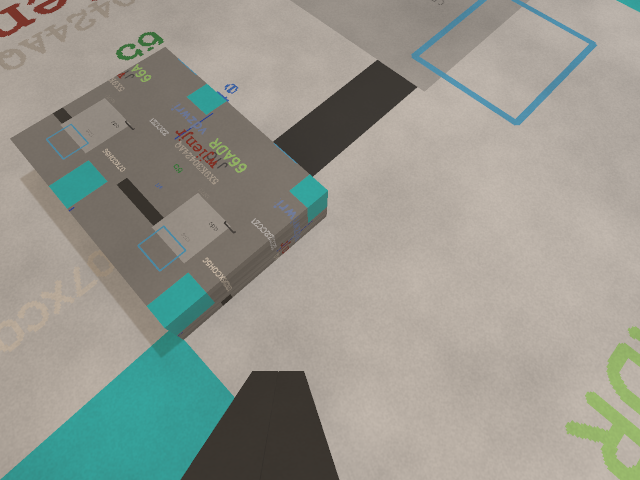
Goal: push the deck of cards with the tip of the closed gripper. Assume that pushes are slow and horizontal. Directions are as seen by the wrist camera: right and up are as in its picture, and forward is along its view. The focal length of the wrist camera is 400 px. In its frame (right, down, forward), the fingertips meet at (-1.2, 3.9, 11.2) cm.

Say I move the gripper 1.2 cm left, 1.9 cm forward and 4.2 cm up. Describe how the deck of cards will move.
It slides, and turns counterclockwise by about 10° (seen from above).

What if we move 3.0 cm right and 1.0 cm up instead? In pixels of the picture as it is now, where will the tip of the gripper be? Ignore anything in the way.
(384, 342)

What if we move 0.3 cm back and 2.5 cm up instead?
(277, 292)
